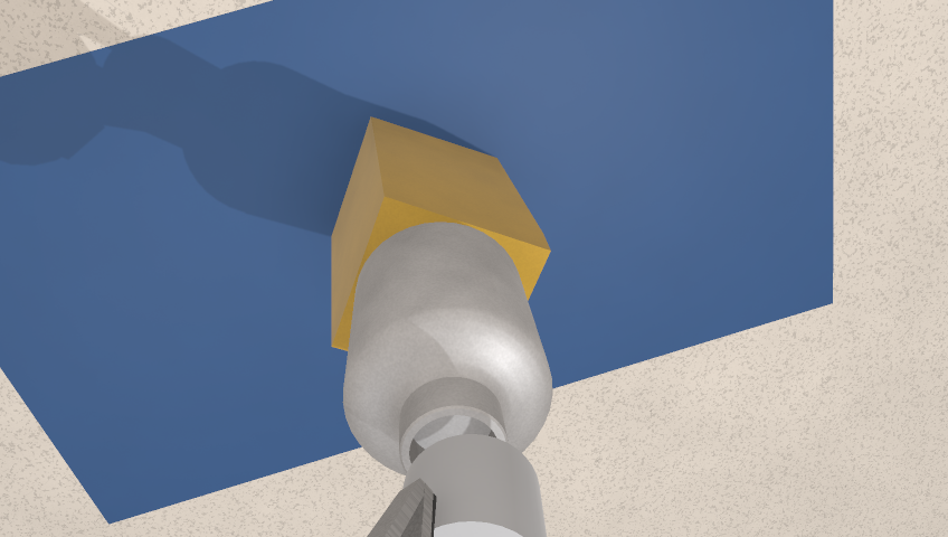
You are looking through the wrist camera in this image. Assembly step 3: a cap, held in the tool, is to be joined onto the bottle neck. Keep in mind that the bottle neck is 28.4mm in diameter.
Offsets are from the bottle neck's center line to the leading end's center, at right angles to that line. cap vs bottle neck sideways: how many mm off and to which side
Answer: 3.1 mm, right
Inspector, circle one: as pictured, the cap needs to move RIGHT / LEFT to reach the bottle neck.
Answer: Left
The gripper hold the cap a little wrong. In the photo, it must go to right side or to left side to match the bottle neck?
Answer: Left side
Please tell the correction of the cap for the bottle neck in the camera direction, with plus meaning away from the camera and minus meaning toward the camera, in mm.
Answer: +1.9 mm
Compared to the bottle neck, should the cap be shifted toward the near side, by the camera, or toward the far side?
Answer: Toward the far side, 1.9 mm.
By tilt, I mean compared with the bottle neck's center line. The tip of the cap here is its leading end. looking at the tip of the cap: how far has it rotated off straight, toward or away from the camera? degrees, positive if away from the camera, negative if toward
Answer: +8°
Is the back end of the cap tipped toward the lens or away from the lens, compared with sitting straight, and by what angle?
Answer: Toward the lens, 8°
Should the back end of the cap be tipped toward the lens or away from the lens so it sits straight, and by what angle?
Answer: Away from the lens, 8°
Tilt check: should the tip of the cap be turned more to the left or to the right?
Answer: left
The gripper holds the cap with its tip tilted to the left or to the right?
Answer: The tip is tilted to the right.
